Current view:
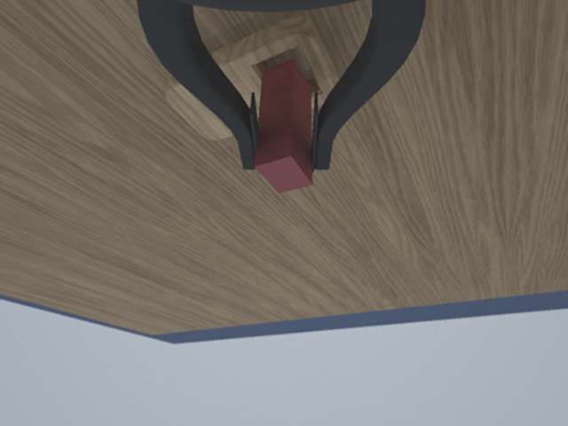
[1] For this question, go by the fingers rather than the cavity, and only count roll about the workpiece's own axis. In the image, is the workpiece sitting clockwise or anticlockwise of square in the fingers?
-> anticlockwise
